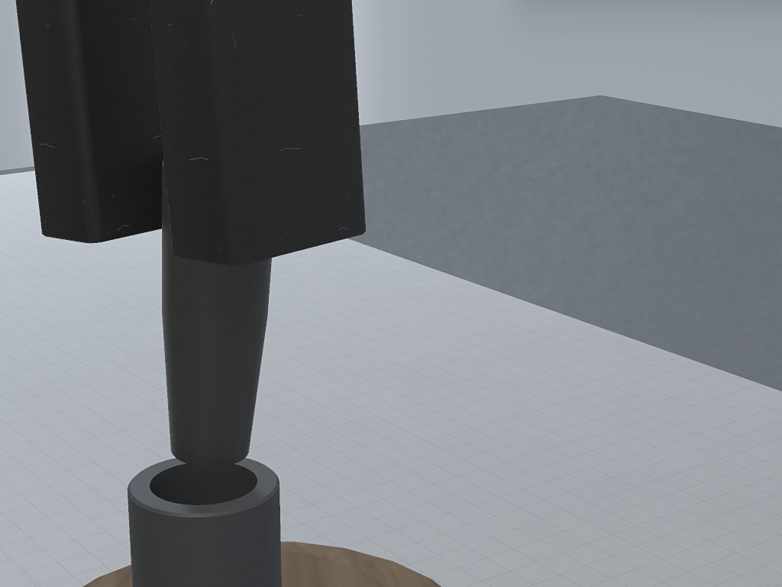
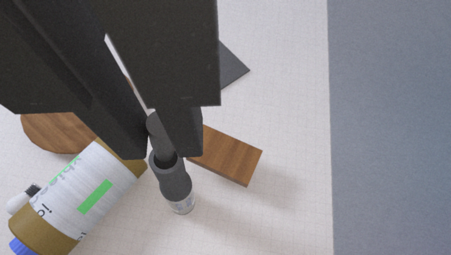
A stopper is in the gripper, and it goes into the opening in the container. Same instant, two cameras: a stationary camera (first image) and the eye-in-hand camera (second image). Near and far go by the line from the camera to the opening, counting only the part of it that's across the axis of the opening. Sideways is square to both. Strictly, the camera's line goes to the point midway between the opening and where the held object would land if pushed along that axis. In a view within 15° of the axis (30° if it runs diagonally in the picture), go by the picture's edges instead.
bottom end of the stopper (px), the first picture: (210, 449)
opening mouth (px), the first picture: (203, 482)
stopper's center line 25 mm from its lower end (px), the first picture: (216, 286)
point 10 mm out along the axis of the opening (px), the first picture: (201, 417)
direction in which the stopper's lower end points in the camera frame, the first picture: [-0.08, 0.93, 0.35]
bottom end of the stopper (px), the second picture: (164, 153)
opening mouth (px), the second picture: (165, 158)
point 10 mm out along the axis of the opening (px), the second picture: (163, 152)
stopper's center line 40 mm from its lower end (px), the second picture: (162, 125)
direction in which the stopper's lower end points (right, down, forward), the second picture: [-0.17, 0.44, 0.88]
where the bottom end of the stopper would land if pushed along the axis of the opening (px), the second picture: (165, 156)
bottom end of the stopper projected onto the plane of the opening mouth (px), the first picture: (211, 479)
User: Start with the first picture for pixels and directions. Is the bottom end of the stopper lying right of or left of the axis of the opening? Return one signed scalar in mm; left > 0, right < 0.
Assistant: -1.1
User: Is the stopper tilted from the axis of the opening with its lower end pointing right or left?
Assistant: left
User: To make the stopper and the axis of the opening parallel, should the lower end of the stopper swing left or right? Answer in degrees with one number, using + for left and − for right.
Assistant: -3.7
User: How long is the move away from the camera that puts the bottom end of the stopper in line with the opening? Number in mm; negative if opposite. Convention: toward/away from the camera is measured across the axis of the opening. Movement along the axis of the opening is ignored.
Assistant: -0.9
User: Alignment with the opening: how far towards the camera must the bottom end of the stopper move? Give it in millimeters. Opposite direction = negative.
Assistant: 0.9
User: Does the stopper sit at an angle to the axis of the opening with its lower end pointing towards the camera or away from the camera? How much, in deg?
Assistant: away, 4.4°
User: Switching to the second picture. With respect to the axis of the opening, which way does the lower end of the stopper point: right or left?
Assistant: left
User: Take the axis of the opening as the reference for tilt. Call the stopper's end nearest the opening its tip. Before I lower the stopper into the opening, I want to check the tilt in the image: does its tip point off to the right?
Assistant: No
